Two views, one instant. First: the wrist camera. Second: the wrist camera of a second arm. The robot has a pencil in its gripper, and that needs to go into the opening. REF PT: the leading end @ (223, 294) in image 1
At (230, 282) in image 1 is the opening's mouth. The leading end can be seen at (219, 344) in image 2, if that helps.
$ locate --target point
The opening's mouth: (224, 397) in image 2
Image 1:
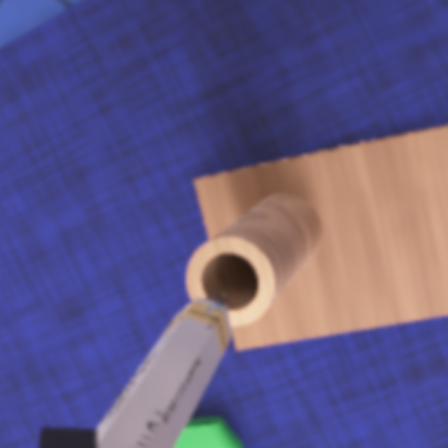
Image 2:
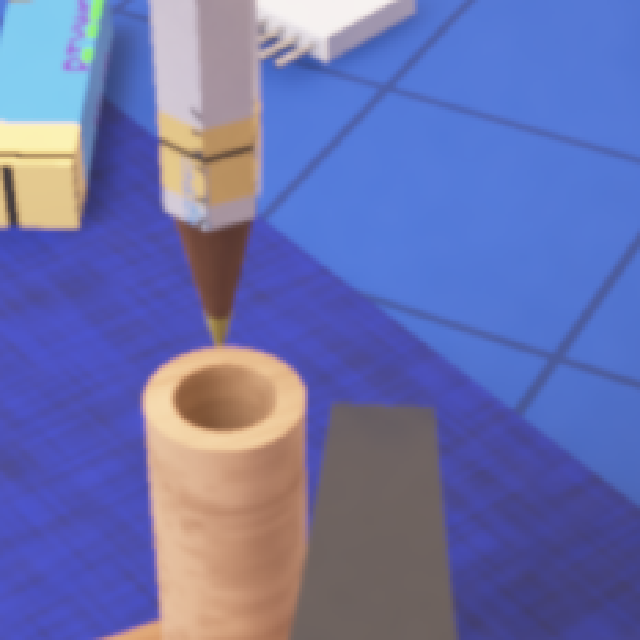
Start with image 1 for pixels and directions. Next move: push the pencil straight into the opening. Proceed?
Not yet. Swing the pencil's tail end 6° left, pivoting on its leading end. Move the pencil 0.7 mm left. Then slide it straight in.
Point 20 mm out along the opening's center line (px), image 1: (195, 313)
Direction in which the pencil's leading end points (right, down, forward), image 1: [0.28, -0.34, 0.90]
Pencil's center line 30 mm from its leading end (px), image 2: (207, 59)
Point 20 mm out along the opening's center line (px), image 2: (217, 213)
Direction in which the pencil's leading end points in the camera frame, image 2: [-0.03, 0.61, 0.80]
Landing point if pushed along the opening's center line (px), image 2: (222, 402)
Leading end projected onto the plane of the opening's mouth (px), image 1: (234, 284)
